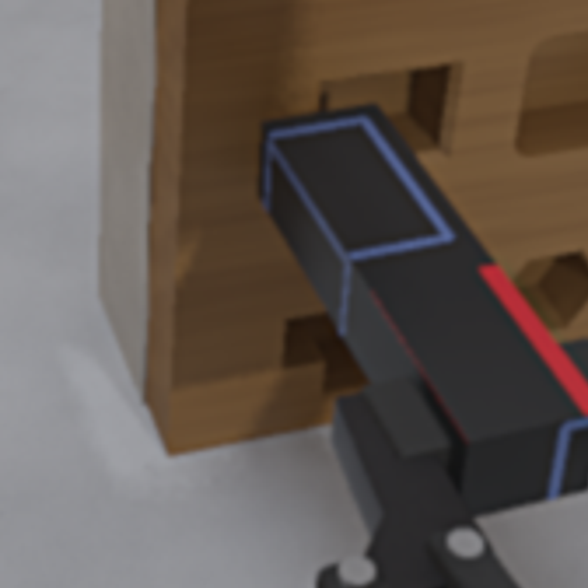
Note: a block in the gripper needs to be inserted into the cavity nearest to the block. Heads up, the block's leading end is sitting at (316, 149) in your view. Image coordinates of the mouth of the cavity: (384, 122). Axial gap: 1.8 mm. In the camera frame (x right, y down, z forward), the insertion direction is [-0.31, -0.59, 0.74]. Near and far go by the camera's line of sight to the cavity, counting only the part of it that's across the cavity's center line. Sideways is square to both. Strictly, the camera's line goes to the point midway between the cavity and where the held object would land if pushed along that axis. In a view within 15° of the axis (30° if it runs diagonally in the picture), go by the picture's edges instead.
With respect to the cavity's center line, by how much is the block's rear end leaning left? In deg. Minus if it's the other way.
-2

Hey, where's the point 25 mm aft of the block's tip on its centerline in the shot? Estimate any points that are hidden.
(373, 234)

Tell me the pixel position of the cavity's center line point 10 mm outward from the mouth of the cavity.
(406, 156)

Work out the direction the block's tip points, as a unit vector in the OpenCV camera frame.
[-0.33, -0.55, 0.77]

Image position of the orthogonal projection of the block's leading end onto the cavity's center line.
(388, 128)

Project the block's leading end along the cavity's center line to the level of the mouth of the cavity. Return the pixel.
(312, 143)

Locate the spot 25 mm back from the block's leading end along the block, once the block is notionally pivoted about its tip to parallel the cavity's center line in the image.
(370, 240)
